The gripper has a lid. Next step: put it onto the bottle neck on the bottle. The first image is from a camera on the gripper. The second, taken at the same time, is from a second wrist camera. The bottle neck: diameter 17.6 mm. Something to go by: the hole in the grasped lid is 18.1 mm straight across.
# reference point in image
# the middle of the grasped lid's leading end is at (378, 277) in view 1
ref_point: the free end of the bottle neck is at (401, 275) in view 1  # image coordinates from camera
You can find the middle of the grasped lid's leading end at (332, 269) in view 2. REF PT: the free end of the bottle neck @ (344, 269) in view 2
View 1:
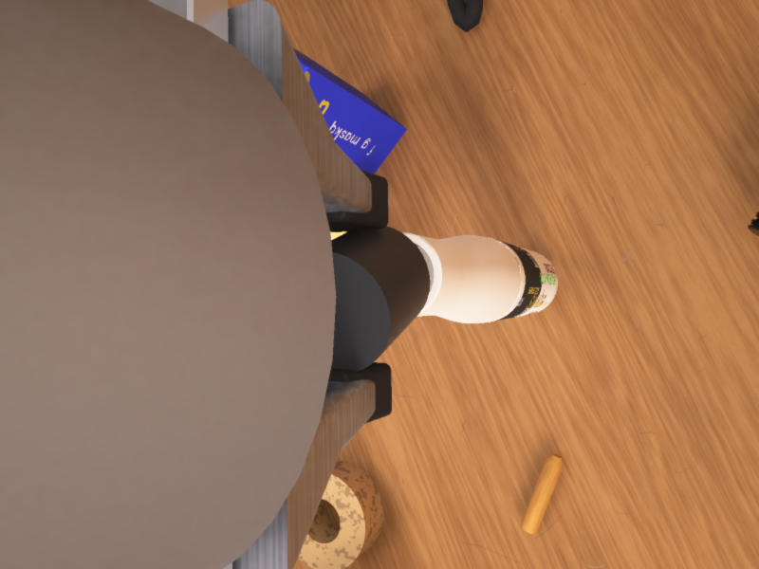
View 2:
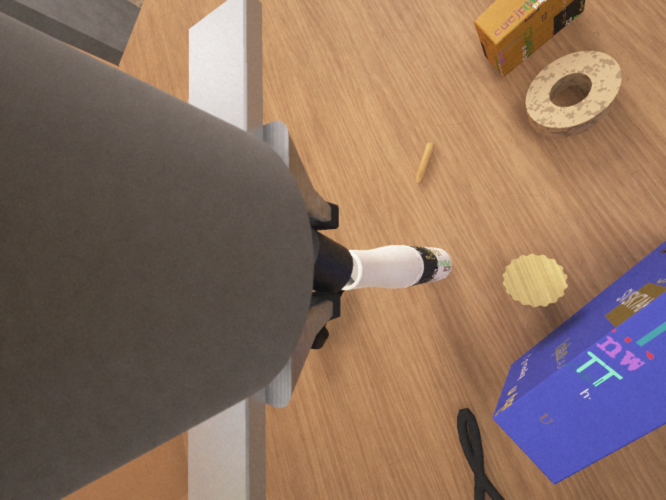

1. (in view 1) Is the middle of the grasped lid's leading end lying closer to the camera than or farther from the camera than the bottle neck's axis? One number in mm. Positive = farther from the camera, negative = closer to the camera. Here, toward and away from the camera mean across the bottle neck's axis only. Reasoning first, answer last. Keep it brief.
View 1: leading end at (378, 277), bottle neck at (401, 275)
View 2: leading end at (332, 269), bottle neck at (344, 269)
Let g be the gap along the axis, d the offset away from view 1's camera, and s the offset downward in view 1
s ≈ 0.7 mm
In view 1 it looks 4.3 mm out along the axis: 0.39 g + 0.92 d - 0.01 s = 4.3
In view 2 it looks 5.0 mm out along the axis: 0.58 g - 0.81 d - 0.11 s = 5.0
Solving: g = 9.6 mm, d = 0.6 mm
Answer: 0.6
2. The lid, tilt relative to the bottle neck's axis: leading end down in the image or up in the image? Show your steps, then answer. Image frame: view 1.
Leading end at (378, 277)
10 mm back along its center line: (357, 293)
If it were straight, that would be at (354, 276)
The difference has a component of 17.1 px down in the image
At about 5.65 px/mm, that's 17.1 / 5.65 = 3.0 mm
Its tail end leans asin(3.0 / 10) = 17° that way, so its leading end points up in the image
Answer: up
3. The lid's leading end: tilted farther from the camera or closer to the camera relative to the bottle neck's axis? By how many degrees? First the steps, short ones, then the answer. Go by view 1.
Leading end at (378, 277)
10 mm back along its center line: (357, 293)
If it were straight, that would be at (354, 276)
The difference has a component of 2.5 px closer to the camera
At about 5.02 px/mm, that's 2.5 / 5.02 = 0.5 mm
Its tail end leans asin(0.5 / 10) = 3° that way, so its leading end points farther from the camera
Answer: farther, 3°
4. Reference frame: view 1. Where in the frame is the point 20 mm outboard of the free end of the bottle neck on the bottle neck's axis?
(356, 272)
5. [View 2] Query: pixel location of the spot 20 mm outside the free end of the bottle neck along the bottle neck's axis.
(314, 271)
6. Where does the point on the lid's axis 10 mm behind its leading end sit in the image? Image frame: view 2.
(316, 262)
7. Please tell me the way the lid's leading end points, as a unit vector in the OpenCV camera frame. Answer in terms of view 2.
[0.61, 0.32, 0.73]
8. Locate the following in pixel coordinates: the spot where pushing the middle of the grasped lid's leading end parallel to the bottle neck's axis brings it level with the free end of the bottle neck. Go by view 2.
(345, 268)
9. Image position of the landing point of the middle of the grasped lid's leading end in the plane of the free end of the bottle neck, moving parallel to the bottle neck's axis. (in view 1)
(398, 278)
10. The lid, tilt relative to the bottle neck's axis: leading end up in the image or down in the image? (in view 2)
down
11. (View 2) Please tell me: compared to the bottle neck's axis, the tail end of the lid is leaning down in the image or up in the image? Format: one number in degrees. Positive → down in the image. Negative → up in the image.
-18
